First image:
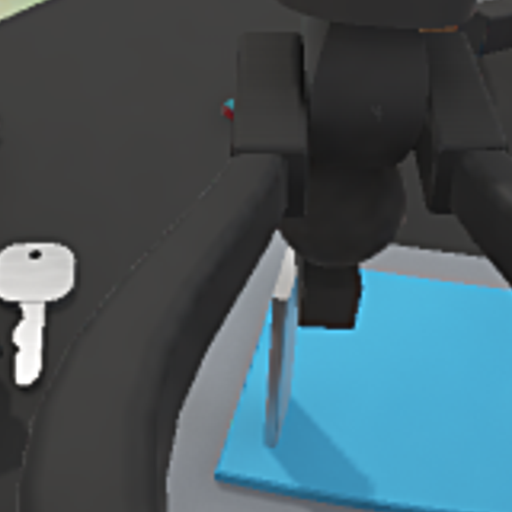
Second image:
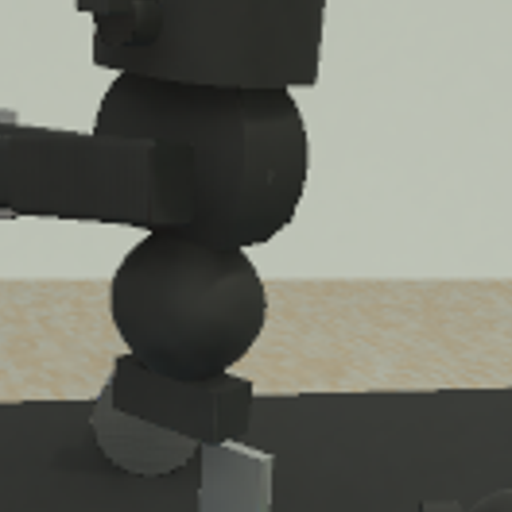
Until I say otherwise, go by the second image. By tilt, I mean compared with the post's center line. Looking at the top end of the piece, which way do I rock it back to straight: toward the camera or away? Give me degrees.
Away from the camera, 6°

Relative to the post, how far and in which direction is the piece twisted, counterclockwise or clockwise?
It's twisted 12° counterclockwise.

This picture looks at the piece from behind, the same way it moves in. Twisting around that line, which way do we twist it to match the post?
Clockwise.

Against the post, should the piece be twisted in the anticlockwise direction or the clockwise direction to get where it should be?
clockwise

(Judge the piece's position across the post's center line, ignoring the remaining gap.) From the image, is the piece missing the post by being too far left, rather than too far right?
Yes

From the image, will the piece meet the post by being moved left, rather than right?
No

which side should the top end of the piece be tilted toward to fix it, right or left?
left

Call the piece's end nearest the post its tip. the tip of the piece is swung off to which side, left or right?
left

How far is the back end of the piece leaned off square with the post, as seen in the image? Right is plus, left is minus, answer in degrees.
2°
